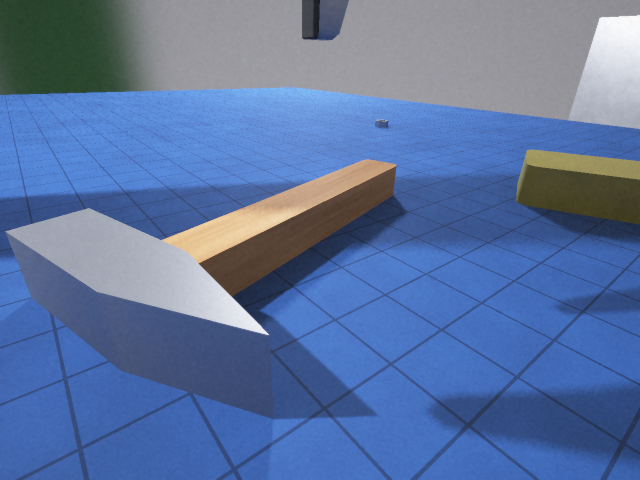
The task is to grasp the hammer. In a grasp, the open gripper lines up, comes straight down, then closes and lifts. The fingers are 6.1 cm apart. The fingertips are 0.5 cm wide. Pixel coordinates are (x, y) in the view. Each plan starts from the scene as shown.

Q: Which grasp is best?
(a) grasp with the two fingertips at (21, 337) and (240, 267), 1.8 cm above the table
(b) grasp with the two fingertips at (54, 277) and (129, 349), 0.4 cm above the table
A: (a)

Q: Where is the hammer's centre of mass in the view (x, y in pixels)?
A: (149, 278)
